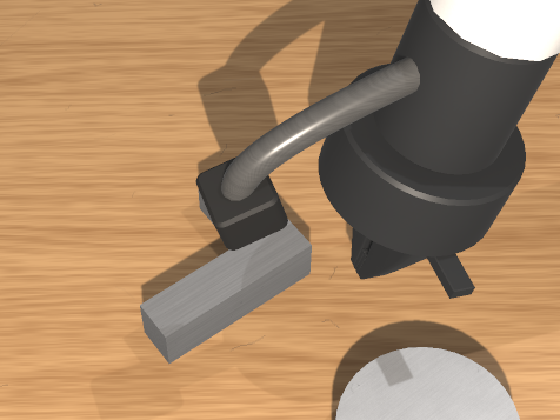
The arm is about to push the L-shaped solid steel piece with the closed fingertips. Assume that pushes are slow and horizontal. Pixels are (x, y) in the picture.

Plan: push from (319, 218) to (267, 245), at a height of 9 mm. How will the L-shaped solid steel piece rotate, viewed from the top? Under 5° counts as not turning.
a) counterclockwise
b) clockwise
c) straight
c
